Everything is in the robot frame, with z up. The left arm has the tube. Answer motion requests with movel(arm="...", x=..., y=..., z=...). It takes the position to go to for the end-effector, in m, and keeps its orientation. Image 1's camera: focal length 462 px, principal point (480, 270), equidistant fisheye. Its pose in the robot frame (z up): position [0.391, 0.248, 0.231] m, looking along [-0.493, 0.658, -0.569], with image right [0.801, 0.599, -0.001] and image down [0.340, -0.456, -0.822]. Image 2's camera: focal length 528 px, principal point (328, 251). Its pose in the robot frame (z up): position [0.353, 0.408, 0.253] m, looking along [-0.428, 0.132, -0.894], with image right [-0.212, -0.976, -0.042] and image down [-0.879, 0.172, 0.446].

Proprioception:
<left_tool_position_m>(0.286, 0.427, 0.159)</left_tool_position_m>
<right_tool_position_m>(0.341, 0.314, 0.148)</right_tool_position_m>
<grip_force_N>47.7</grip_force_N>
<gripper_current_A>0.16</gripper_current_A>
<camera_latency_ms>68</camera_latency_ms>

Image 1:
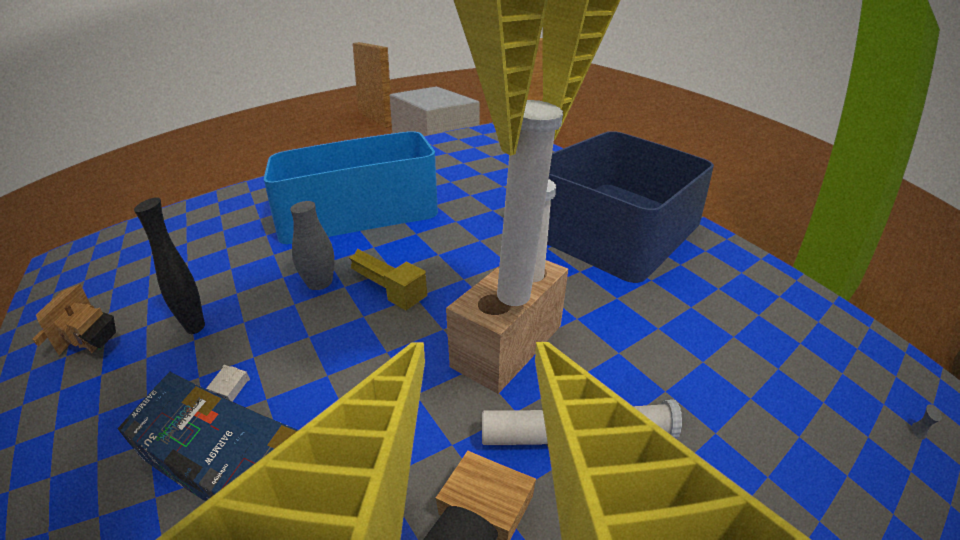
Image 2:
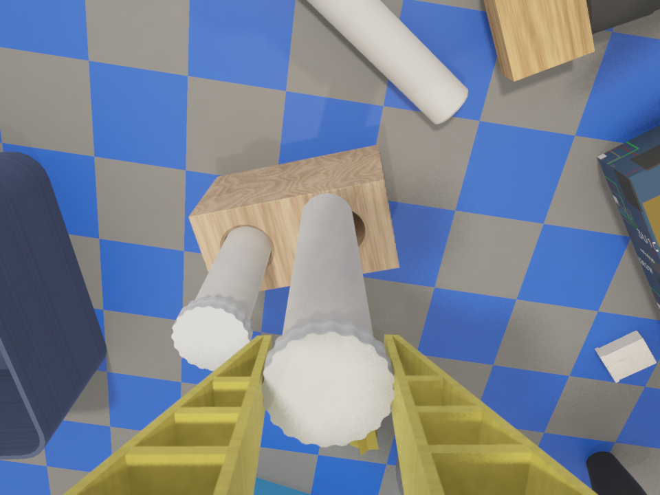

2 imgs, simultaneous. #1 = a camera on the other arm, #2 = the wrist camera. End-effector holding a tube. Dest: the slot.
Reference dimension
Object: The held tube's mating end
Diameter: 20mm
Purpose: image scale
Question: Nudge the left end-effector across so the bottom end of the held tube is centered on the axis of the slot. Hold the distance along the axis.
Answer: movel(arm="left", x=0.274, y=0.424, z=0.159)
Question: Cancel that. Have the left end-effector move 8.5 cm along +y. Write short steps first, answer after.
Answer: Now at (0.286, 0.427, 0.159)
Move by (0.000, 0.085, 0.000)
x: 0.286 + 0.000 = 0.286
y: 0.427 + 0.085 = 0.512
z: 0.159 + 0.000 = 0.159
So: movel(arm="left", x=0.286, y=0.512, z=0.159)
